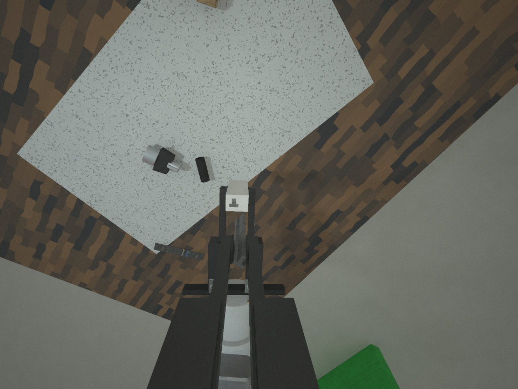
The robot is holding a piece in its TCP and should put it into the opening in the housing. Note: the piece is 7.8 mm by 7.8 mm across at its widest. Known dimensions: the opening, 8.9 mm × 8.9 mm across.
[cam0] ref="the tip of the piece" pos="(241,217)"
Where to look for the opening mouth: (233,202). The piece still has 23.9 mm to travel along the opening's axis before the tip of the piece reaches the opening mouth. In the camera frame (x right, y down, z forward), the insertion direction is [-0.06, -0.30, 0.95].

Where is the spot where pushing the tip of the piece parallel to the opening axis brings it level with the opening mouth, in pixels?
(241,207)

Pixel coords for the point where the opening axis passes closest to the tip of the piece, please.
(232,212)

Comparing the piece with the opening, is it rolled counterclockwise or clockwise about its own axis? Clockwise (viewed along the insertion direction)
clockwise

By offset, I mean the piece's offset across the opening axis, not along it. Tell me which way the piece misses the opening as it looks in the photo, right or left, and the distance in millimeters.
Right, 8.2 millimeters

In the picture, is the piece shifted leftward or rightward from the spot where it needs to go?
It's shifted rightward.

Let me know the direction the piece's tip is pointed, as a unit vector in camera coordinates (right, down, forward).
[-0.06, -0.30, 0.95]

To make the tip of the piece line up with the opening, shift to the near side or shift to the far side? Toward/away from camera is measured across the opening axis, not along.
near side

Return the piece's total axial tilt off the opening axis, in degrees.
0°

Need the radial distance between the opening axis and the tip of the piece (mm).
9.2 mm
